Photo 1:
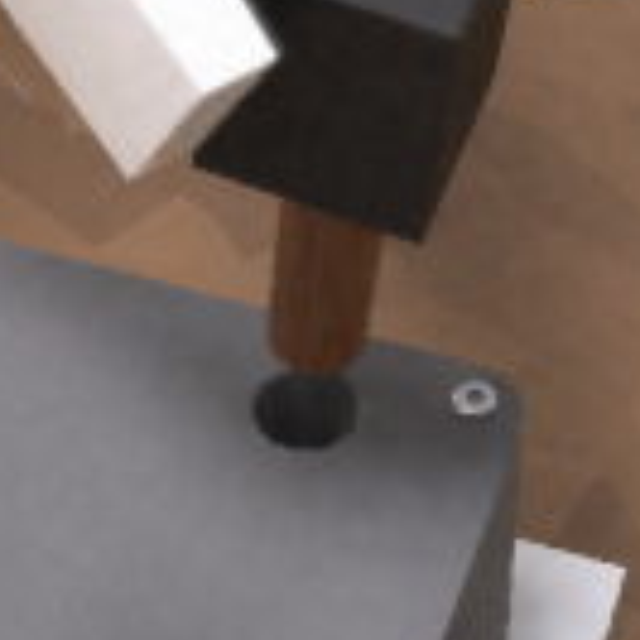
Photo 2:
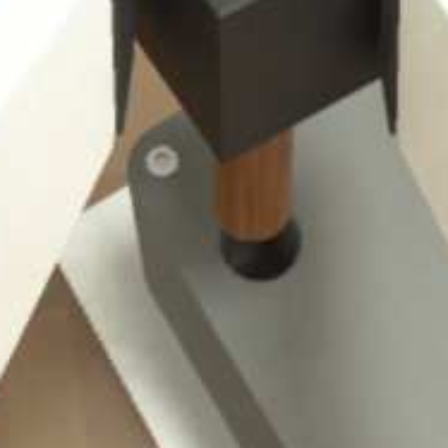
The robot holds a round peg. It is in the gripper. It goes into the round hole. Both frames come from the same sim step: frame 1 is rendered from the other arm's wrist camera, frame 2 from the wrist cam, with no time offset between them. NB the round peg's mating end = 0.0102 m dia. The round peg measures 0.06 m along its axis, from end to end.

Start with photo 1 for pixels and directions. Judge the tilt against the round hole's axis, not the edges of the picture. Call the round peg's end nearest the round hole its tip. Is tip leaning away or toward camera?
away

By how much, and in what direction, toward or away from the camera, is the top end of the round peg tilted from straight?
8° toward the camera

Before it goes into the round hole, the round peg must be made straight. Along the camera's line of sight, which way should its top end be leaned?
Away from the camera

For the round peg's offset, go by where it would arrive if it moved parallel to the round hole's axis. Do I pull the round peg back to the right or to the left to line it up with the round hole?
left

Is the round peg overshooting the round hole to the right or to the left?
right

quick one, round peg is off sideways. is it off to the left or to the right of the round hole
to the right

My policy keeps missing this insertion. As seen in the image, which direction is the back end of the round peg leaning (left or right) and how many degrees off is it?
Right, 5 degrees

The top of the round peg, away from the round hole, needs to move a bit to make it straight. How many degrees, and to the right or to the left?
5° to the left
